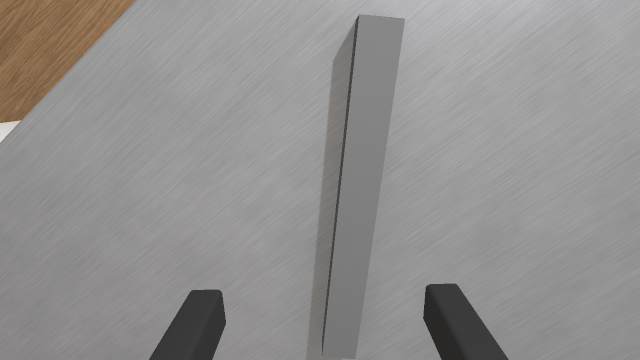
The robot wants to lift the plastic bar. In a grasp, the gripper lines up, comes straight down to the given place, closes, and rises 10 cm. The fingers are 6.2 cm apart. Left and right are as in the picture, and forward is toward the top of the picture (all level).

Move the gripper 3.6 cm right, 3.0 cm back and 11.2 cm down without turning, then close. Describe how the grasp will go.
The fingers miss it, and close on air.

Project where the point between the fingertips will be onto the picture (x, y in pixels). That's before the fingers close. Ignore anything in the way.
(374, 231)

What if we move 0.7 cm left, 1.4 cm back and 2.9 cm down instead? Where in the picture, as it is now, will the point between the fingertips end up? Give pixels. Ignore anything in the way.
(305, 285)

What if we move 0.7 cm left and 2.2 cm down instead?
(305, 266)

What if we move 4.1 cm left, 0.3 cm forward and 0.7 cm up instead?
(182, 311)

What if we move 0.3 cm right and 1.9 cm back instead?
(332, 353)
